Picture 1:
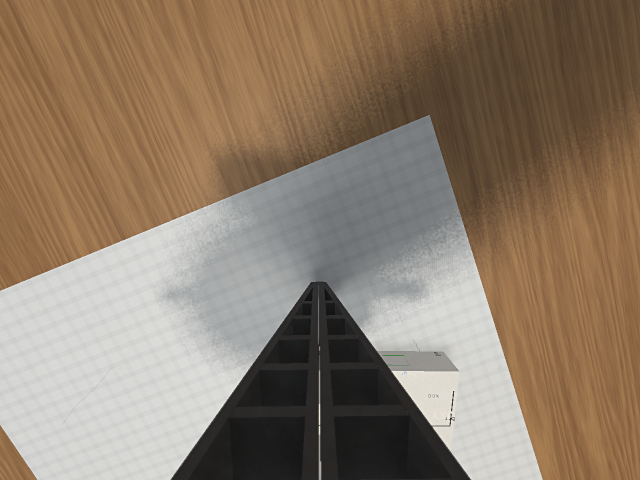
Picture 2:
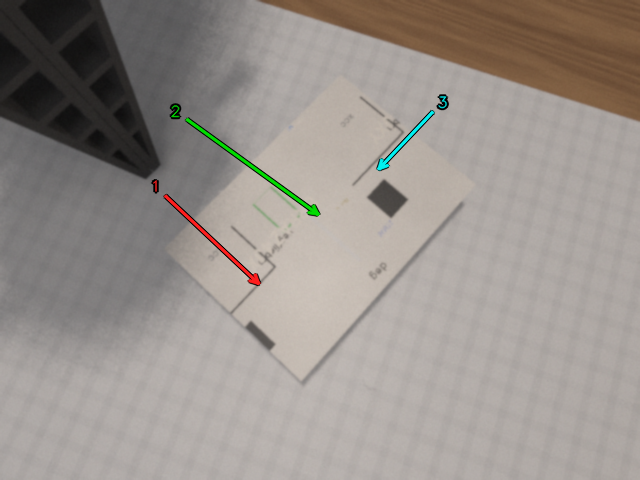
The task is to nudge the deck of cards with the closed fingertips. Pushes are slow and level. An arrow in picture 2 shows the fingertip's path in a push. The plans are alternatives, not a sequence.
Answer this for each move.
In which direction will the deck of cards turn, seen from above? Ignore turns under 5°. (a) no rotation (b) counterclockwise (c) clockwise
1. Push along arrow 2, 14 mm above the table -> a
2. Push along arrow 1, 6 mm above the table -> b
